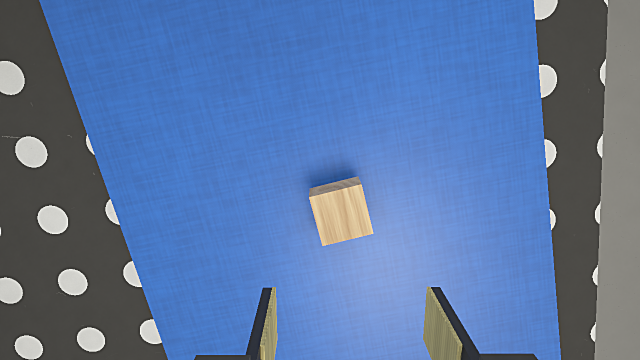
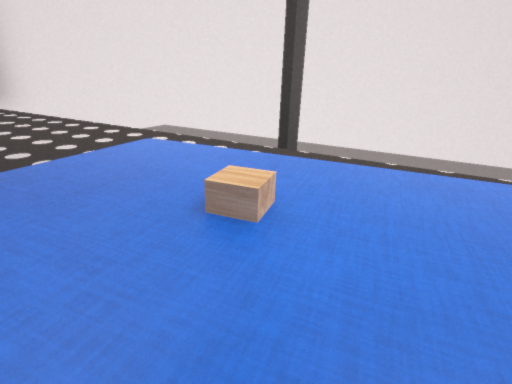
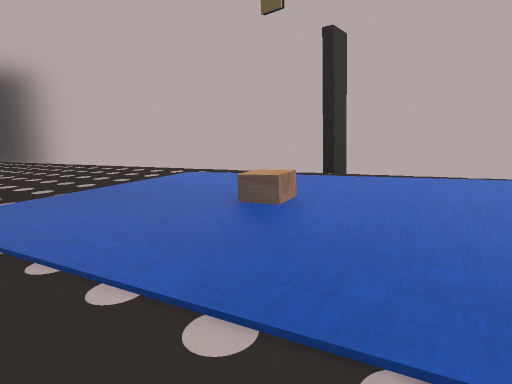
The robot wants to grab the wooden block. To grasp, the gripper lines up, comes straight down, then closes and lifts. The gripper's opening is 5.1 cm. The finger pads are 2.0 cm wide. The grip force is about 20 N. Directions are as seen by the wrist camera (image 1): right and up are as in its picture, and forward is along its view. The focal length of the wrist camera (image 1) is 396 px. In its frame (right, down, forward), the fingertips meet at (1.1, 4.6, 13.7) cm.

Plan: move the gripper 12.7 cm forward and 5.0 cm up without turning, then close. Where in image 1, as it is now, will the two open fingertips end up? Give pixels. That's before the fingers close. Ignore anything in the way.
(297, 174) and (374, 174)

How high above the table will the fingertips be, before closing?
1.2 cm

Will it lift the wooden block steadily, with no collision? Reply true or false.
false
